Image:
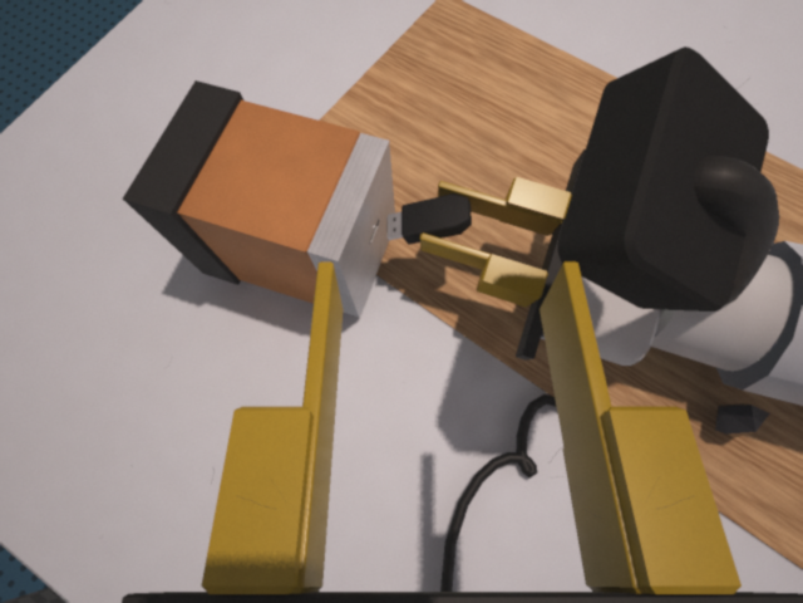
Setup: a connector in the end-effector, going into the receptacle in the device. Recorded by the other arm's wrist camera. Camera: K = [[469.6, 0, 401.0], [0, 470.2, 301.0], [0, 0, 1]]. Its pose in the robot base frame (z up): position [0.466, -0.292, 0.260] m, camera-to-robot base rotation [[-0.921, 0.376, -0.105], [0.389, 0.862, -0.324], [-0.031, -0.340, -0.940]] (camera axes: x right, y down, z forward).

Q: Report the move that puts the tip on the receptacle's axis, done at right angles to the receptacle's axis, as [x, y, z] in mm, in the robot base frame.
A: [2.6, 2.8, -1.1]
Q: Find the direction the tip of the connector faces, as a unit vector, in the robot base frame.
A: [0.88, -0.35, -0.34]
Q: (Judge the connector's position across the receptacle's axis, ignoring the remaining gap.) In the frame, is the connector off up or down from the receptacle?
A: up
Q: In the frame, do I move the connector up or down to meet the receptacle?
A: down
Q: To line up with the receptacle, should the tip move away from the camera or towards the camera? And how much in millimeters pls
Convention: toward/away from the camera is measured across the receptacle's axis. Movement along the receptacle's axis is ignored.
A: Unclear from this view: somewhere between 9.0 mm towards and 3.0 mm away. A closer look or another angle would help.
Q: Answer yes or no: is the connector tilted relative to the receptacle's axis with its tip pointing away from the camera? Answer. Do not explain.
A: yes
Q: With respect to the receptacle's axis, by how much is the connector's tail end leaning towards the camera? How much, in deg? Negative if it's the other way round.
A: 10
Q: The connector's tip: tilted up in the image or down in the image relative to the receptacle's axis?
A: down
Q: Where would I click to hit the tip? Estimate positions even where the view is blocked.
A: (388, 228)
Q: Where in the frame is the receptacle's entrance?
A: (374, 232)
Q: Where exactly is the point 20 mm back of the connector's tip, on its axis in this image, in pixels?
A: (425, 220)
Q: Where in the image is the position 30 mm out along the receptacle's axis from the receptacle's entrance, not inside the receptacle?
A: (429, 248)
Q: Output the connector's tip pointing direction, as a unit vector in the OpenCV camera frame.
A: [-0.93, 0.14, 0.34]
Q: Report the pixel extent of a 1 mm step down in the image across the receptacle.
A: 1.9
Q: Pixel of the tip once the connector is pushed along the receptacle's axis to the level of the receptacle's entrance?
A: (376, 224)
